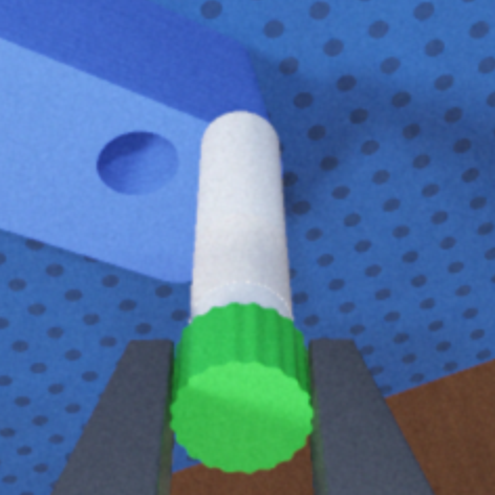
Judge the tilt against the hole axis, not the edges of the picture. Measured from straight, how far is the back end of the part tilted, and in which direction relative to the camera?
15°, toward the camera

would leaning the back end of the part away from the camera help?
yes

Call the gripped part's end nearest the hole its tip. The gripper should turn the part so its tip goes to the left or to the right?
So the tip goes to the left.

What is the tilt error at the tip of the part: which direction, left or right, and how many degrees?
Right, 7°

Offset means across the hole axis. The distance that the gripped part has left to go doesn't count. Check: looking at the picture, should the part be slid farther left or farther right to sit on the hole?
Farther left

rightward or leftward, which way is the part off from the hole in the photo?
rightward

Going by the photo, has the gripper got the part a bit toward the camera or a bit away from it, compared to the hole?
A bit toward the camera, 2.7 mm.

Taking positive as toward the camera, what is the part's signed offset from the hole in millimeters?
+2.7 mm
